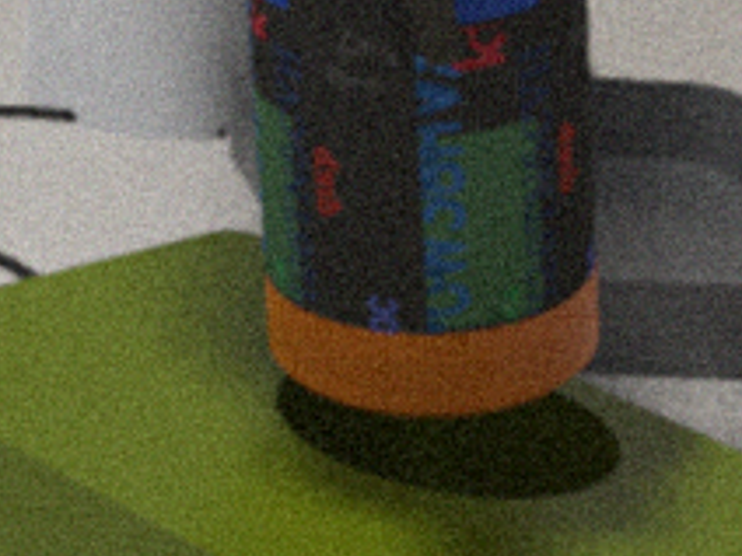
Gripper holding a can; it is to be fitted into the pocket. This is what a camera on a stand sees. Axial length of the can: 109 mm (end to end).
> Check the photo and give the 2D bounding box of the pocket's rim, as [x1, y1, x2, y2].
[274, 353, 621, 499]

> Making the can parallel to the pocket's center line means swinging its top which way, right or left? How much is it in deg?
9° right

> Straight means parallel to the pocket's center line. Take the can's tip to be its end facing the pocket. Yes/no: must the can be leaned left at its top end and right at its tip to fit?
no

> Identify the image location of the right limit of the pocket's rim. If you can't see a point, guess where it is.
[621, 454]

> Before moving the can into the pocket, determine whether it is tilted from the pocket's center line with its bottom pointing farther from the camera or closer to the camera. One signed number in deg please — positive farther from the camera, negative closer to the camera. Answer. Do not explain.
7

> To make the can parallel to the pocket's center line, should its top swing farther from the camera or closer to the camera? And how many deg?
7° farther

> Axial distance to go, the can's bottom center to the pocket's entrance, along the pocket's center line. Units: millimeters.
14.3 mm

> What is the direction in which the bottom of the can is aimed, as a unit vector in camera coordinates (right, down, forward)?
[0.12, 0.94, 0.33]

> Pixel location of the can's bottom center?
[432, 343]

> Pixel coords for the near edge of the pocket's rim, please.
[436, 492]

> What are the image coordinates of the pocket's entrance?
[446, 422]

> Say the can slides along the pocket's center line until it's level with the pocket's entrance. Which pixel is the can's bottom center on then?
[421, 420]

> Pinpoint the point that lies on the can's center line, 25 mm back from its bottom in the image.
[425, 211]

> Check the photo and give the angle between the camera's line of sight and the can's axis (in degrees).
62
